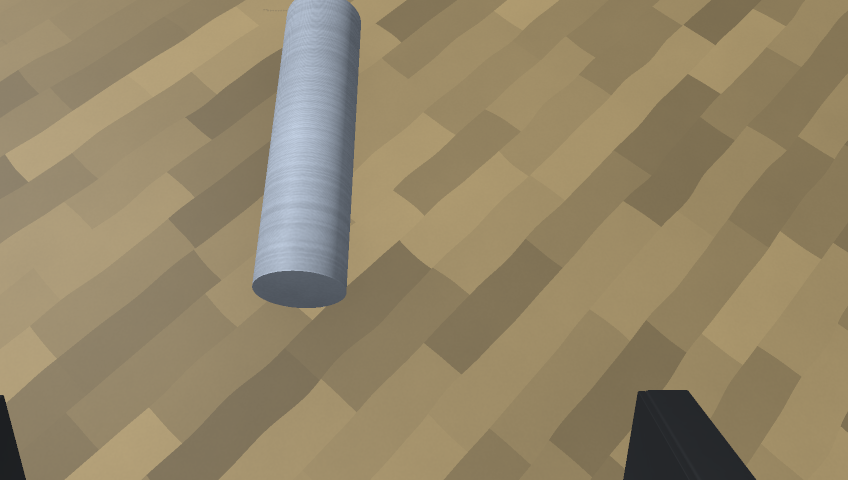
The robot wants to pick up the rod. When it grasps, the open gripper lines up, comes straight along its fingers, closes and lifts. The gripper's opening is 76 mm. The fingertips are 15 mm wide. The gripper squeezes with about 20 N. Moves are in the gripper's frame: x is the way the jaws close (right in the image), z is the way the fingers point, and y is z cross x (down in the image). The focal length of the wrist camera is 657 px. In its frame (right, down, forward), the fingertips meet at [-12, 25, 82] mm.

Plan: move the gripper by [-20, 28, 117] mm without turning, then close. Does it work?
Yes.

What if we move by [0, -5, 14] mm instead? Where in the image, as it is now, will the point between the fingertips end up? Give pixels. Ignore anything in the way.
[337, 348]

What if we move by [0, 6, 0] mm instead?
[330, 477]

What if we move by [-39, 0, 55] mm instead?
[162, 262]

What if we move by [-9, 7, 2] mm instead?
[266, 474]

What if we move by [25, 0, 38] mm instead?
[489, 300]
